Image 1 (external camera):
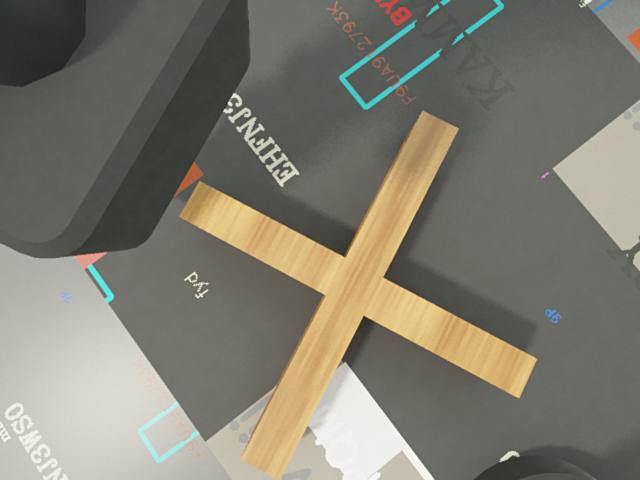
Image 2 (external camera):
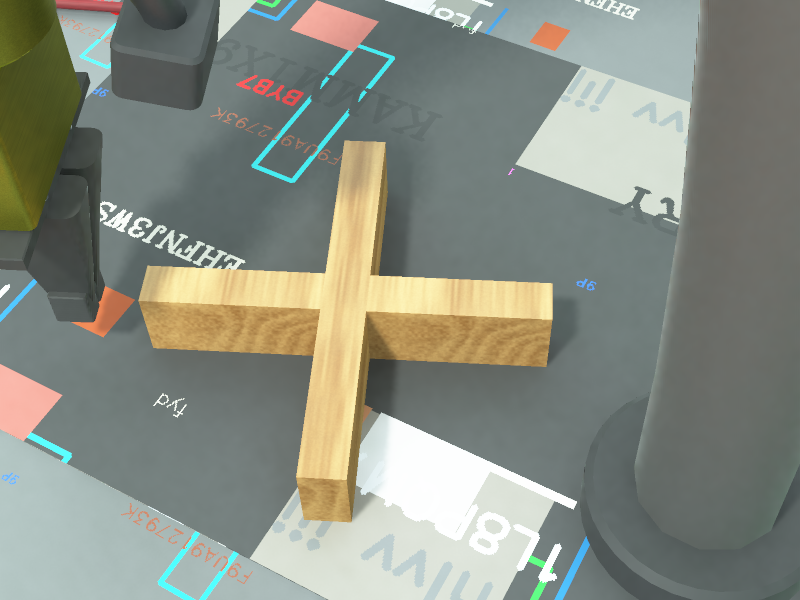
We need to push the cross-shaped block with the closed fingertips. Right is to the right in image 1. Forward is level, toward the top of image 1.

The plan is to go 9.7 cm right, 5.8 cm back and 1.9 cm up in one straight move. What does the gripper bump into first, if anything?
The cross-shaped block
